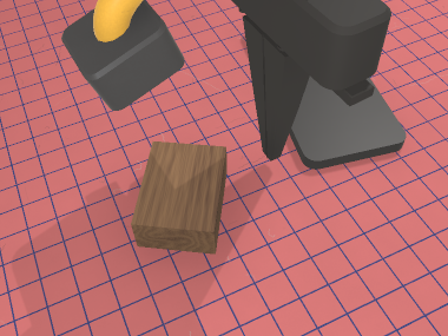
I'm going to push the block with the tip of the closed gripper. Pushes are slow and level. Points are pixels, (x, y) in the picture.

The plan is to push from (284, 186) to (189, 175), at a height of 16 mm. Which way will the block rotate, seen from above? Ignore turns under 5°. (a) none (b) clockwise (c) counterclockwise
c
